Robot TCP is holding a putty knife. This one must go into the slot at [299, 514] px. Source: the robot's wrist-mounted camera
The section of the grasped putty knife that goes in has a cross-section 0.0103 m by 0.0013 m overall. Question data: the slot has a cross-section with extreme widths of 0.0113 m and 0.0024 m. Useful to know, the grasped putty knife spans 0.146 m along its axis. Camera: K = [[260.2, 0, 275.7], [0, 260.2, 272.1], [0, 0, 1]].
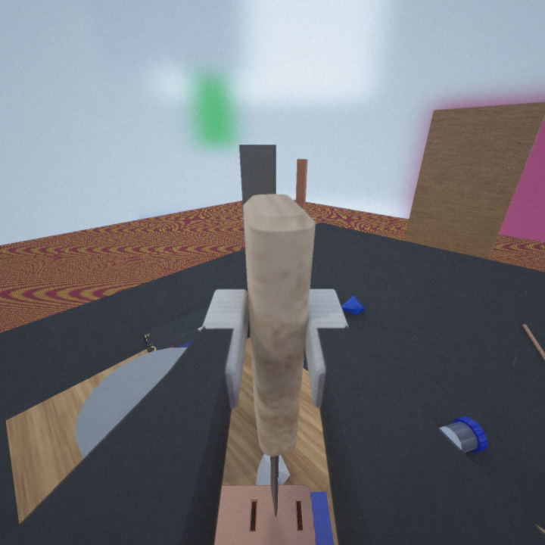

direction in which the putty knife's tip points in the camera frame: [-0.01, 0.87, 0.49]

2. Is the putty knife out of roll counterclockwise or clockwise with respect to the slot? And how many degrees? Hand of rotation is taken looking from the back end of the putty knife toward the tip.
counterclockwise, 11°

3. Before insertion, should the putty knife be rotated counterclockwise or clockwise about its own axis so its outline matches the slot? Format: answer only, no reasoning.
clockwise
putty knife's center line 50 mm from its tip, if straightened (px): [273, 441]
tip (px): [273, 504]

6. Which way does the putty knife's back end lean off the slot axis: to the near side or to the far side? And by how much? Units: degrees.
near side, 3°
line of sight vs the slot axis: 21°
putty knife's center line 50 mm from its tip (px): [274, 449]
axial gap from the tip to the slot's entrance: 9.7 mm
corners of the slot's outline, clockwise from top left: [296, 500], [300, 500], [302, 529], [298, 529]

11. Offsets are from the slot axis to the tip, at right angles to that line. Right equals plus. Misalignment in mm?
-12.8 mm

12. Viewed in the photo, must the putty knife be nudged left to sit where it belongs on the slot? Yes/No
No

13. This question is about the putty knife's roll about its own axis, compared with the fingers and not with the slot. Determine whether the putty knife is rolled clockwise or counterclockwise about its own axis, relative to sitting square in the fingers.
counterclockwise
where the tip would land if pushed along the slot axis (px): [274, 513]
